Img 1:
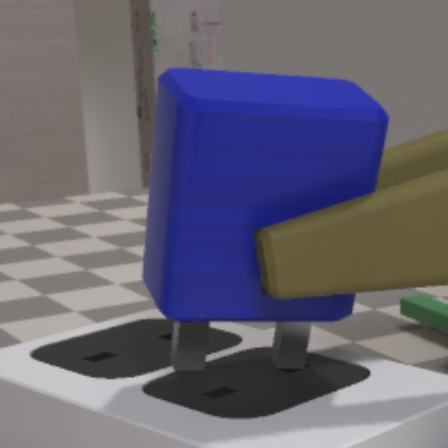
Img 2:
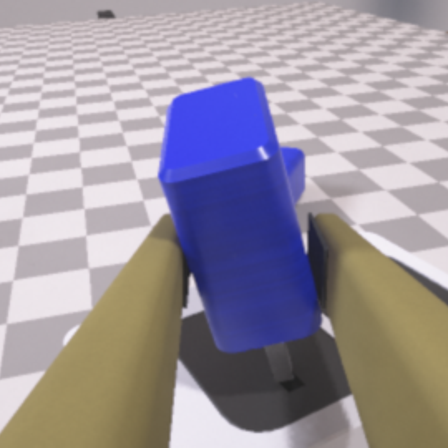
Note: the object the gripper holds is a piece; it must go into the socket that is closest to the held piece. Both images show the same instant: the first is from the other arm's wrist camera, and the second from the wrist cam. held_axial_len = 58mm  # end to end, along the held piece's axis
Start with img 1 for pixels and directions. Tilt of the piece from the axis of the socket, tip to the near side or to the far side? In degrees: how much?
10° to the far side
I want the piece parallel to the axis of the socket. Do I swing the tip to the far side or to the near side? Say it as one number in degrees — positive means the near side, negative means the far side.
10
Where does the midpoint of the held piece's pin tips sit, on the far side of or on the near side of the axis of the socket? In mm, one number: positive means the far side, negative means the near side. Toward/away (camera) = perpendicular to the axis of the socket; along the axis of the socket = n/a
3.2
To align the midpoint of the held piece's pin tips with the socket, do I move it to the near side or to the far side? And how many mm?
3.2 mm to the near side
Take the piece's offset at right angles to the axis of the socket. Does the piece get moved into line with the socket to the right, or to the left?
right
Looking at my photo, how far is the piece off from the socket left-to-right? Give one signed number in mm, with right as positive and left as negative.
-4.1 mm
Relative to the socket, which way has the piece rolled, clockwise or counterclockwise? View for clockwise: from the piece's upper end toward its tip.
Clockwise
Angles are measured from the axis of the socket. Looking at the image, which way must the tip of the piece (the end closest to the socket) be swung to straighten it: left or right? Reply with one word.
right
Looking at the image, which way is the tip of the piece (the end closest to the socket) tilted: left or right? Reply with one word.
left
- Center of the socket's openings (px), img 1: (257, 379)
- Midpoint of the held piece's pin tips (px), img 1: (237, 367)
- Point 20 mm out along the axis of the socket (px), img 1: (254, 284)
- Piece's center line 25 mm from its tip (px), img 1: (252, 255)
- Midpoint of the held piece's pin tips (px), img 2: (277, 335)
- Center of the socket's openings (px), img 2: (260, 351)
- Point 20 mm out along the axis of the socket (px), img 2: (258, 275)
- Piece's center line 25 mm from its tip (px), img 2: (252, 249)
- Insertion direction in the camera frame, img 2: [0.05, 0.95, 0.31]
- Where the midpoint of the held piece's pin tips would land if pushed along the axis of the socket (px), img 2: (277, 342)
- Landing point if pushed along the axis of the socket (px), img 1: (238, 375)
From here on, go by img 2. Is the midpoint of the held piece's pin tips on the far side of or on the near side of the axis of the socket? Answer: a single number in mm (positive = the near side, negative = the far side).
-3.3
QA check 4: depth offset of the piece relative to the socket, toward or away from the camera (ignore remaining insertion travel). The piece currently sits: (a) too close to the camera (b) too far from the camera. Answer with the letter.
b
